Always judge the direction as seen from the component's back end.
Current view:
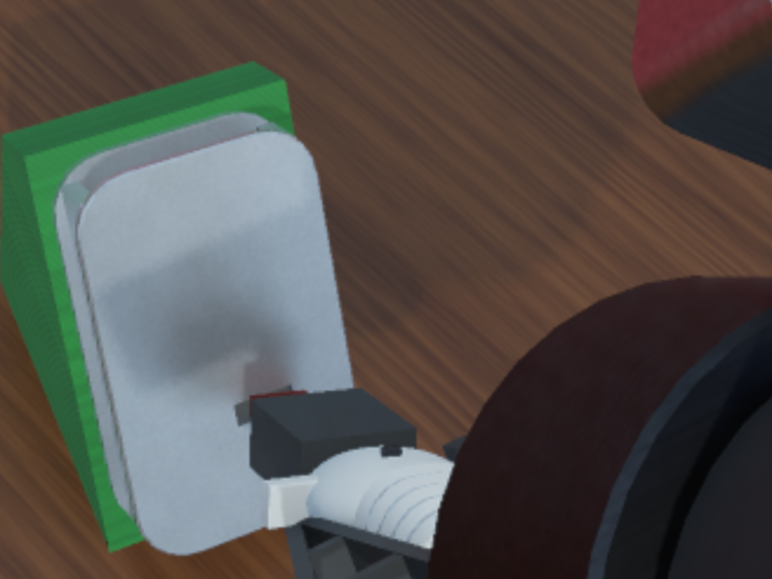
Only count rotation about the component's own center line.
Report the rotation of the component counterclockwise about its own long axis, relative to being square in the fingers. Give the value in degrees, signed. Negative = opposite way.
-19
